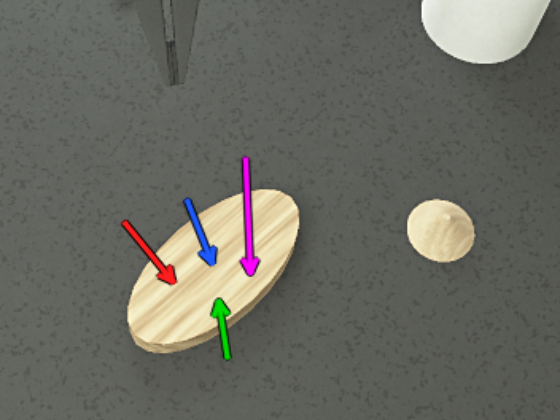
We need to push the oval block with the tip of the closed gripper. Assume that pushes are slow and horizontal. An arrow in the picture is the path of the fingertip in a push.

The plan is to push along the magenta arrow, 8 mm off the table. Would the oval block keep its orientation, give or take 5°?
No
